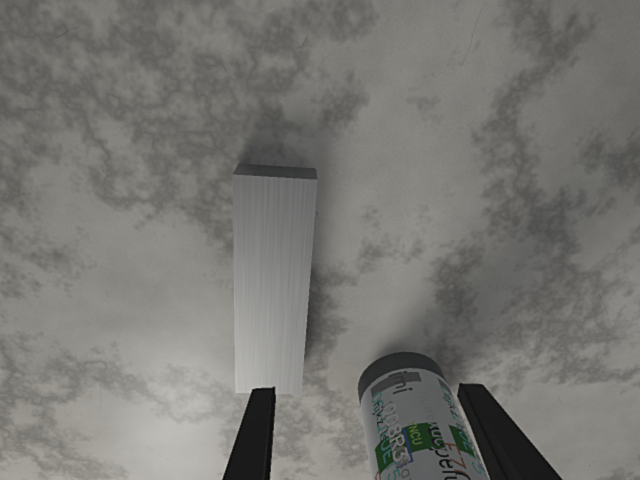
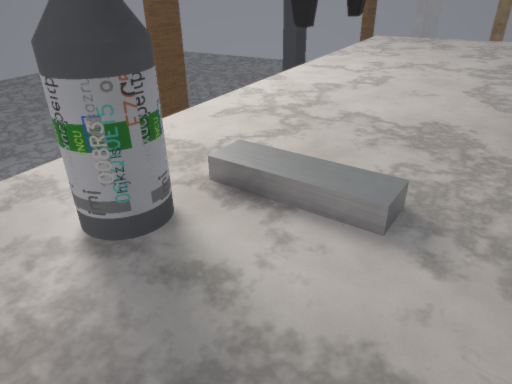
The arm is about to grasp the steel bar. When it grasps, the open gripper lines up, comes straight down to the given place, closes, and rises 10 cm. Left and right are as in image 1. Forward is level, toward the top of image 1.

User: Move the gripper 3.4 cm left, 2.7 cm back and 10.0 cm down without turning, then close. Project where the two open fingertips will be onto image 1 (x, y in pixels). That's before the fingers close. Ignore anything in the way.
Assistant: [224, 290] and [325, 289]

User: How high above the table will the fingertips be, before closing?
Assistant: 1.5 cm

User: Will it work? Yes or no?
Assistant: Yes

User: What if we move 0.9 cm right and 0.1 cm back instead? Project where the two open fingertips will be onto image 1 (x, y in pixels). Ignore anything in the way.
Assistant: [306, 394] and [486, 390]
